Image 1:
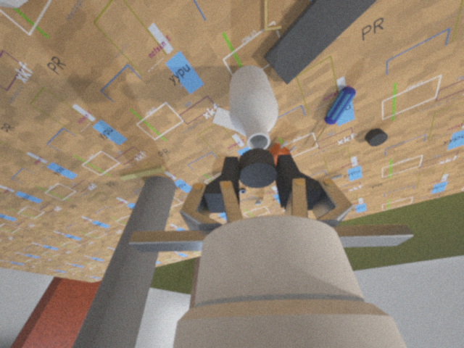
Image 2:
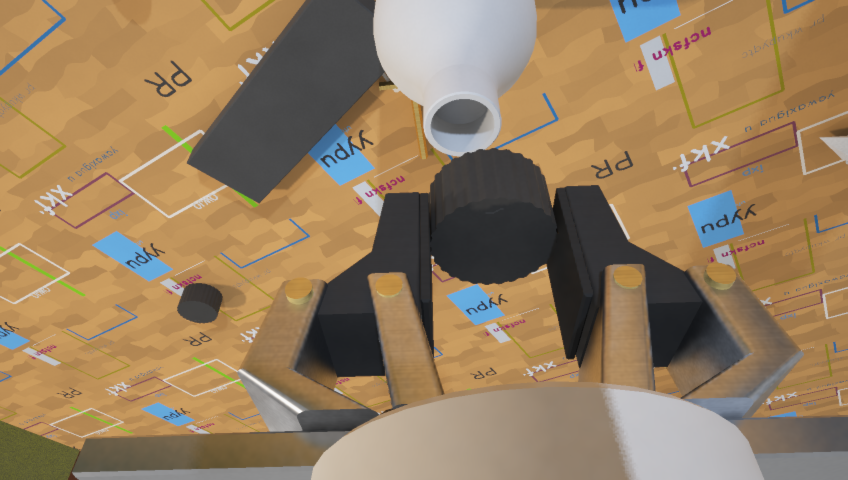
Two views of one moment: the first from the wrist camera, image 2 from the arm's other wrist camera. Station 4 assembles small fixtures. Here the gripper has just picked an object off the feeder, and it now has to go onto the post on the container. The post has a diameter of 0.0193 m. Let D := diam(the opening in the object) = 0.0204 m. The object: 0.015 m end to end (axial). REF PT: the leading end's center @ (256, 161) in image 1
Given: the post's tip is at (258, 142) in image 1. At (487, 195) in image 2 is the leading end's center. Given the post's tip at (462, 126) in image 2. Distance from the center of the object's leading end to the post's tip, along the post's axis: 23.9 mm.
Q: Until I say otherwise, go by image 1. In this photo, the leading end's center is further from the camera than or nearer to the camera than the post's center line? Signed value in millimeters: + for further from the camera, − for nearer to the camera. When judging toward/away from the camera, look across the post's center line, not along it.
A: -2
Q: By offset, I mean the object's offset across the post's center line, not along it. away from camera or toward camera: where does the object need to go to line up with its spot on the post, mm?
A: away from camera, 2 mm
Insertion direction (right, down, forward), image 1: [-0.02, -0.73, 0.69]
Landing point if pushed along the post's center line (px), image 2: (479, 130)
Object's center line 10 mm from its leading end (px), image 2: (491, 227)
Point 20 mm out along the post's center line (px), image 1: (261, 159)
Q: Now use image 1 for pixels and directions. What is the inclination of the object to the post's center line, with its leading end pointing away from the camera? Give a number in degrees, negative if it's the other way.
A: 0
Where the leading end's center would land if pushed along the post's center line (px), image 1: (253, 141)
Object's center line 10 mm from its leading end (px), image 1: (257, 171)
